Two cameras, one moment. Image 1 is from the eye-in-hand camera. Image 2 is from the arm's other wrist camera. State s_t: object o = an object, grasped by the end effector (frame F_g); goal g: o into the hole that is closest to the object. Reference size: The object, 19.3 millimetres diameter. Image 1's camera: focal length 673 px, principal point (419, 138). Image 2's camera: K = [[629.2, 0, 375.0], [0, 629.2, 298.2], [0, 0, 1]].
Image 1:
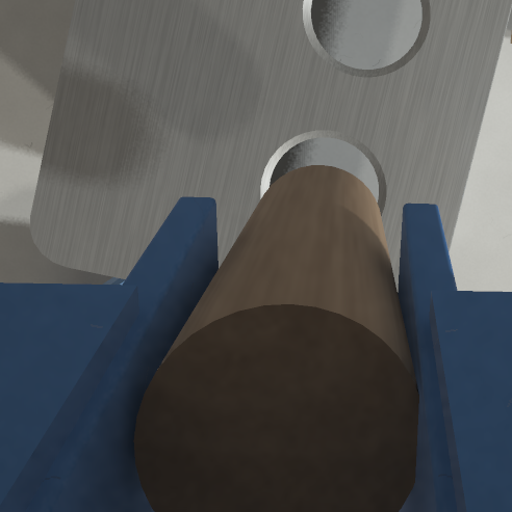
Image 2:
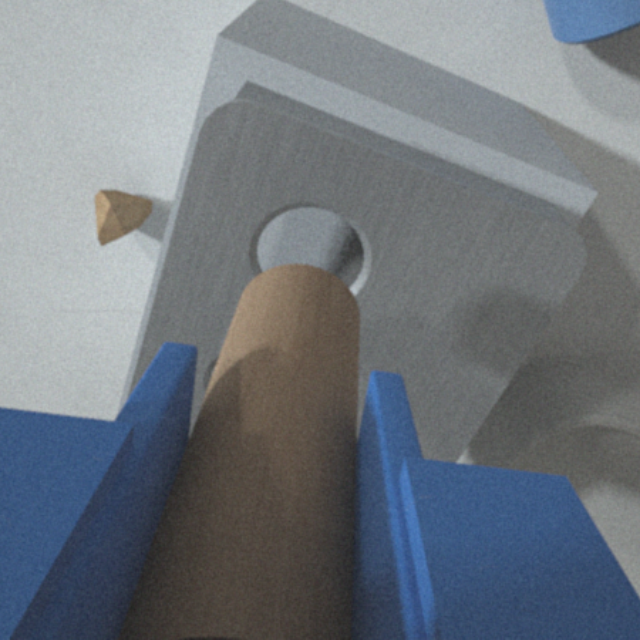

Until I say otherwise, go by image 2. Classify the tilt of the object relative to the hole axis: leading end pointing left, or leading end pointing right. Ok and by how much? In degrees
1° right
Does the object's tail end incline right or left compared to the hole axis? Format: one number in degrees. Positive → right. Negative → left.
-1
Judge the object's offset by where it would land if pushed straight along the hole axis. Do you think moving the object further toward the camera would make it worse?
Yes
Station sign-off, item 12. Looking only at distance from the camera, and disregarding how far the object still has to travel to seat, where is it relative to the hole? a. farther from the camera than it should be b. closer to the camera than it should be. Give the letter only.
b
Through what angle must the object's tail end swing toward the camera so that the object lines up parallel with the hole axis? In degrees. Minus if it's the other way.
-1
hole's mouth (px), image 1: (324, 192)
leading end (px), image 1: (318, 227)
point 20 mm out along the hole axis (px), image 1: (316, 214)
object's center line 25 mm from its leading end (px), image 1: (309, 281)
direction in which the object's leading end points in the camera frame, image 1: [-0.11, -0.12, 0.99]
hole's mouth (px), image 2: (310, 258)
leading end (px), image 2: (299, 318)
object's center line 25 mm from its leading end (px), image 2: (279, 425)
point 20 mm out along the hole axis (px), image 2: (303, 316)
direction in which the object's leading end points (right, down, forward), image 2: [0.00, -0.50, 0.87]
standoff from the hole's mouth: 22.7 mm
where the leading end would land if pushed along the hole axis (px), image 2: (308, 252)
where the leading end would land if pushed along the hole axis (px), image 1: (326, 199)
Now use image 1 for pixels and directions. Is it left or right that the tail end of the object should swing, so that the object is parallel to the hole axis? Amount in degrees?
1° left
